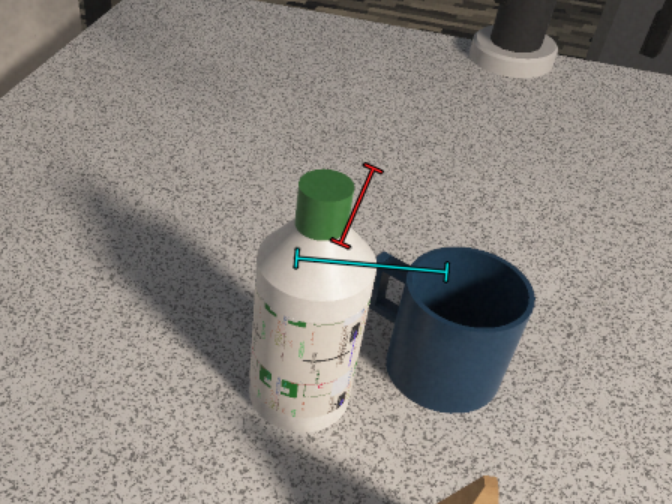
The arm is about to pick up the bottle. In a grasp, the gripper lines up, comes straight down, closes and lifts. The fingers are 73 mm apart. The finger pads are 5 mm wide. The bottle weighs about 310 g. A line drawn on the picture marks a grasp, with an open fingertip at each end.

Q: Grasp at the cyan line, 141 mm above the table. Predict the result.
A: The fingers miss it, and close on air.
